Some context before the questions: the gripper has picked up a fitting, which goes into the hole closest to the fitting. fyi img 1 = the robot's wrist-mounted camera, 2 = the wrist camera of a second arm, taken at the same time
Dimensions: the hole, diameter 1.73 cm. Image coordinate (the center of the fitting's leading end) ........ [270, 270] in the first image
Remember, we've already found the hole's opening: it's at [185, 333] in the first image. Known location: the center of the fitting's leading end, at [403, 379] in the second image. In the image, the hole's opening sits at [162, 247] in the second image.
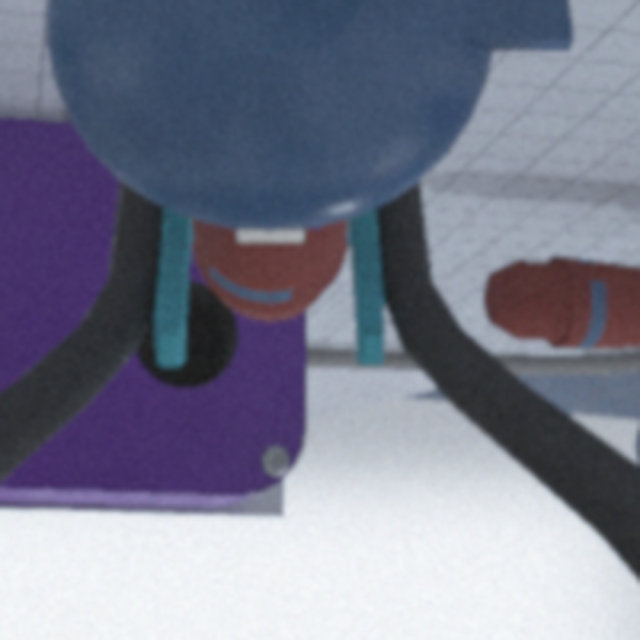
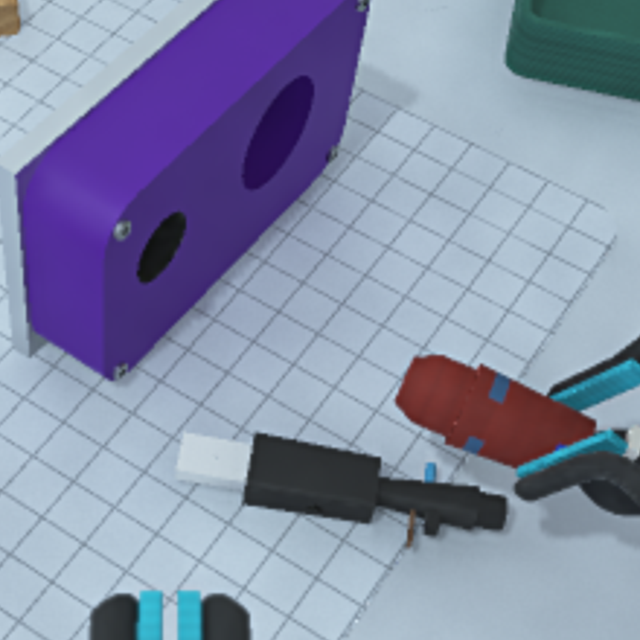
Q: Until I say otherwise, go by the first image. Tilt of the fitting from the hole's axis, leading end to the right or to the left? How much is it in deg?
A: 13 degrees right
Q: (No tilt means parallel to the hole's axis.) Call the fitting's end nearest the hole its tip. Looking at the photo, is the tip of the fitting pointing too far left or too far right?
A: It's pointing too far right.
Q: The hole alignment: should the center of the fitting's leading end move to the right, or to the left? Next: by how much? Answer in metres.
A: 0.000 m
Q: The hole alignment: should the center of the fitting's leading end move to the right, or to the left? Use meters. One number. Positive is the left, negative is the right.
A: 0.000
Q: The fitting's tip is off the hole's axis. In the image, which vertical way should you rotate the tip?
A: Up
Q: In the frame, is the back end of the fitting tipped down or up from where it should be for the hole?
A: up
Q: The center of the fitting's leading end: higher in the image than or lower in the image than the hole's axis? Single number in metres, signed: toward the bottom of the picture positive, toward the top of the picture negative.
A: 0.004
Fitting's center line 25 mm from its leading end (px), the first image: [270, 197]
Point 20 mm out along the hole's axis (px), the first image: [208, 307]
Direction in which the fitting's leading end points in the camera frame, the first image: [0.01, 0.48, 0.88]
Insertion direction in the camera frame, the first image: [-0.22, 0.41, 0.89]
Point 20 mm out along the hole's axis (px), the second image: [235, 292]
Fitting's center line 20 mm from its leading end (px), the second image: [495, 417]
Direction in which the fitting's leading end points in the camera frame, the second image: [-0.91, -0.40, 0.14]
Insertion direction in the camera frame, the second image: [-0.79, -0.53, 0.30]
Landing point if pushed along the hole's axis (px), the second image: [163, 234]
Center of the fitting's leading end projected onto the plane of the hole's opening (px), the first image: [184, 359]
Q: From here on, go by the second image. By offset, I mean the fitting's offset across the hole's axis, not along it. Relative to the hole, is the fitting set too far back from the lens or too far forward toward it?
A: Too far forward toward the lens, 3 mm.
